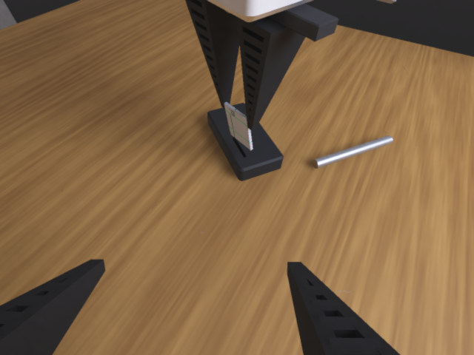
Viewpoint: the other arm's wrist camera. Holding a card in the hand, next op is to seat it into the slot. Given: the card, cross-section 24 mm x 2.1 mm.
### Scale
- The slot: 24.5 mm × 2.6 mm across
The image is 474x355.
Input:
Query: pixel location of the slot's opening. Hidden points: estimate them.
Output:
[239, 146]
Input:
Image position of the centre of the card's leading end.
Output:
[241, 141]
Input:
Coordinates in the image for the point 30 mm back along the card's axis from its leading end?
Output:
[236, 112]
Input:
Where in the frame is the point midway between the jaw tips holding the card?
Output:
[238, 116]
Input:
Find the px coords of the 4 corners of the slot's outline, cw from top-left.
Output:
[231, 137], [234, 137], [246, 156], [243, 157]
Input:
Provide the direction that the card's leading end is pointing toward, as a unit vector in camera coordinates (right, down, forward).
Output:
[0.13, 0.55, 0.83]
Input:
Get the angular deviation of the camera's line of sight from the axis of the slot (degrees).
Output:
45°
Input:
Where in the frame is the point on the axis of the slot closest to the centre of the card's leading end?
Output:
[239, 137]
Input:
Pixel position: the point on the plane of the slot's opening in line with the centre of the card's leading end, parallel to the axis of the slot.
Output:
[241, 150]
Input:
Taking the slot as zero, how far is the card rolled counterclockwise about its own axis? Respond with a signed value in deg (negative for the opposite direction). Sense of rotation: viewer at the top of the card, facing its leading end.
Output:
17
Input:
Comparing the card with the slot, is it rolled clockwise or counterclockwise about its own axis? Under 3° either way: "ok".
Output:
counterclockwise
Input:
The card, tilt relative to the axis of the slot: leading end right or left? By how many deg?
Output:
right, 8°
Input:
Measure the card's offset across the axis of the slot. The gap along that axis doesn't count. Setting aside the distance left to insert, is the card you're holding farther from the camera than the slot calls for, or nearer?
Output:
Nearer
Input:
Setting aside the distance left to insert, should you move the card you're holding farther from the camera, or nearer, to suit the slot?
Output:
Farther
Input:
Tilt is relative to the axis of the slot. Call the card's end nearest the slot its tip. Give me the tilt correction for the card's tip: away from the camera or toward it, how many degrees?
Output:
Toward the camera, 5°
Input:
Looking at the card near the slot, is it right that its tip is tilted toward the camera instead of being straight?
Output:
No
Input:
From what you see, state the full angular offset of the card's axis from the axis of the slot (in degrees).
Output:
10°
